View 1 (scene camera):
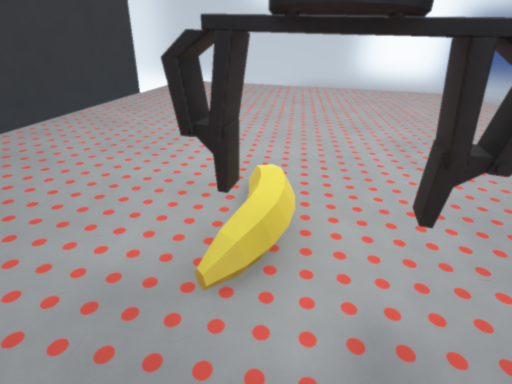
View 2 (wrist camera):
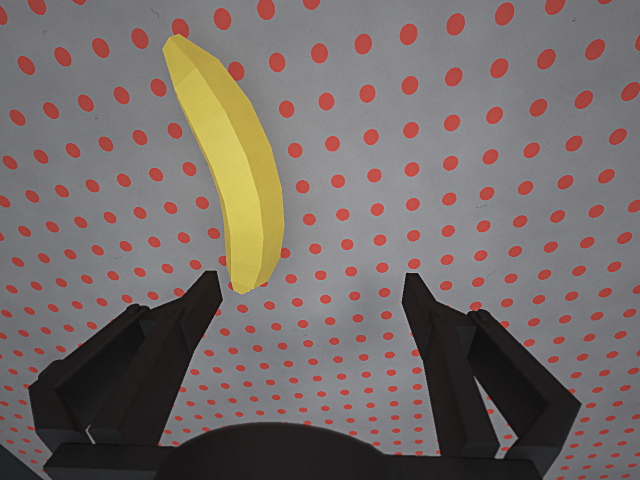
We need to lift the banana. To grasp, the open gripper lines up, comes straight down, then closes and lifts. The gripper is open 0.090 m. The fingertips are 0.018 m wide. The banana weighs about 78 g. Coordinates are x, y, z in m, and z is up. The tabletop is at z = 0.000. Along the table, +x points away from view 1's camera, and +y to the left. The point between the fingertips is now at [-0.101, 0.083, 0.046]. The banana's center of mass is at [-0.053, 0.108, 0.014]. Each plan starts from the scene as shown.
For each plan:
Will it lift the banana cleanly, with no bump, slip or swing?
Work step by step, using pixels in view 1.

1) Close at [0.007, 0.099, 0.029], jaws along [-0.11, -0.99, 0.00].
Open fingertips: [220, 153] and [325, 160]
Their height above the table: 0.029 m
Way in: clear.
Between the pads: nothing. They close 0.004 m short of it.
Answer: No.

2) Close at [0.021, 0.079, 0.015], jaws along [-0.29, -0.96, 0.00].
Open fingertips: [246, 160] and [343, 173]
Their height above the table: 0.015 m
Way in: clear.
Between the pads: nothing. They close 0.006 m to the side of it.
Answer: No.
